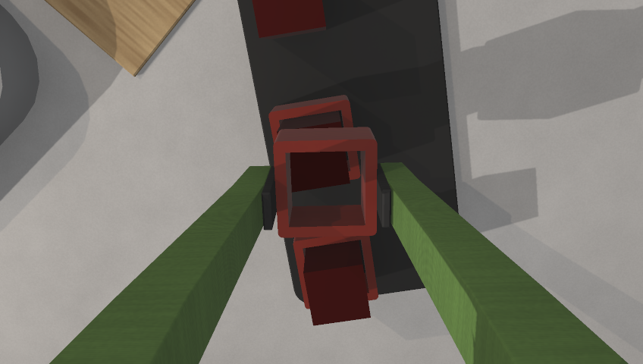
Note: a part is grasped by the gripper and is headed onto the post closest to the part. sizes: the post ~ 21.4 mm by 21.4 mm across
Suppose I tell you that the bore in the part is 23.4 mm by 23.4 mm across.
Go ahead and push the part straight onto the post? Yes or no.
No. Turn the part 8° counterclockwise, as seen from its tail end. Move the part 4 mm left and 5 mm up in the image. Then guide it straight on.
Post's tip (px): (313, 157)
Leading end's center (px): (325, 172)
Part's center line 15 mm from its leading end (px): (326, 185)
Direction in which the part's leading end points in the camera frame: [0.00, -0.29, 0.96]

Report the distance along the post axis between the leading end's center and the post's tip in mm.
Unclear when looking along the axis: about 0 to 17 mm. A look from the side would settle it.
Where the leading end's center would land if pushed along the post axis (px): (325, 171)
